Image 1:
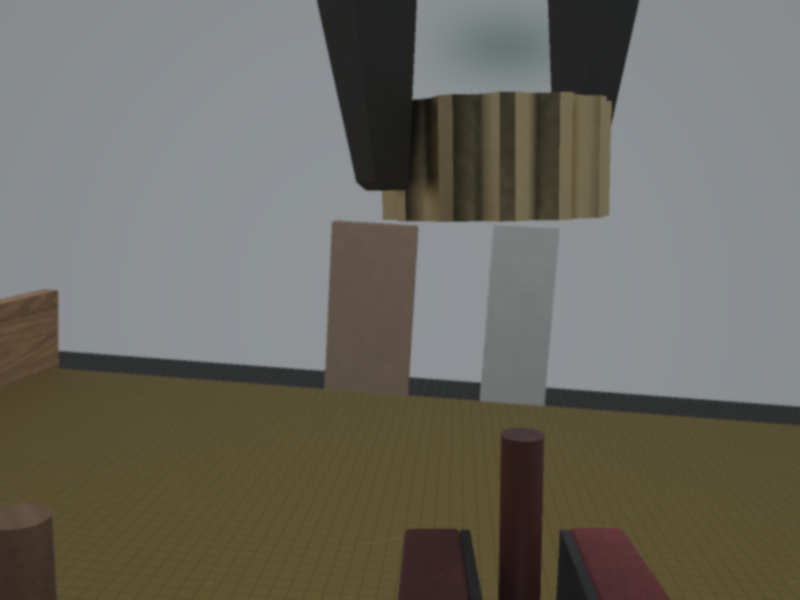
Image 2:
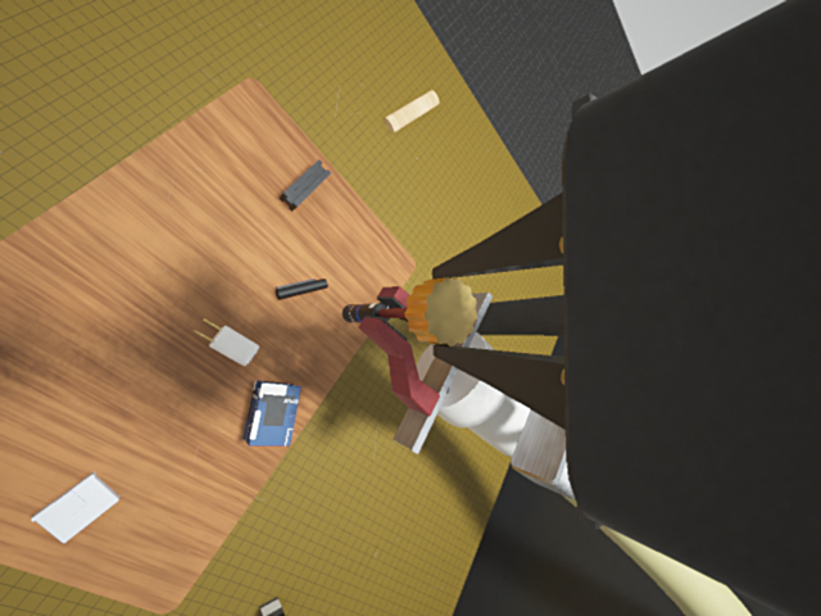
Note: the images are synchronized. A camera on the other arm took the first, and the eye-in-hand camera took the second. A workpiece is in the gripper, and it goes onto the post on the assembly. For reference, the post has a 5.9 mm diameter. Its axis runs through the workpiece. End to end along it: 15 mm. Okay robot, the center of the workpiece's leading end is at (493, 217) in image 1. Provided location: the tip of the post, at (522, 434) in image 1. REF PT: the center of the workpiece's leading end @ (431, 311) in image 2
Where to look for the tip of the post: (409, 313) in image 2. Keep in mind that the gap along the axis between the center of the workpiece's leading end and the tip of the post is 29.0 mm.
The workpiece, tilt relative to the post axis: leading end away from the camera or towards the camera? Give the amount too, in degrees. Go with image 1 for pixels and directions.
towards, 0.3 degrees
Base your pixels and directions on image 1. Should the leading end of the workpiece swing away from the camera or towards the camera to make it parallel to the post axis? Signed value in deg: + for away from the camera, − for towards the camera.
0.3
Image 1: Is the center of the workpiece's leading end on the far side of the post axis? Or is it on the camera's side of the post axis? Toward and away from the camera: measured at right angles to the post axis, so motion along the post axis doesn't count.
far side
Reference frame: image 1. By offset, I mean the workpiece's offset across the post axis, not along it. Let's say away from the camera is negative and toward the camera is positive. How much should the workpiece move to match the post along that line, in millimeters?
+5.4 mm
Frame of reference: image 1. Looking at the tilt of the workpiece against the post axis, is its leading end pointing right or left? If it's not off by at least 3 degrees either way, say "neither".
neither
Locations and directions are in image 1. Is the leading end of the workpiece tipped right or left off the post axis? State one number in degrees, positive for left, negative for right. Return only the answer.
-0.9
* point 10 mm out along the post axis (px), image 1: (524, 362)
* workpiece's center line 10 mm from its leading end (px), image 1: (493, 142)
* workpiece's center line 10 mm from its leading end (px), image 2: (445, 311)
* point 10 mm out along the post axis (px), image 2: (419, 313)
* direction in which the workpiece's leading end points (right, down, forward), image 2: [-0.54, 0.00, 0.84]
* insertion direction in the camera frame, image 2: [-0.55, 0.01, 0.83]
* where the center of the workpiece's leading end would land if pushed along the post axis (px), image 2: (398, 312)
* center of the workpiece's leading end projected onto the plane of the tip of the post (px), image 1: (491, 421)
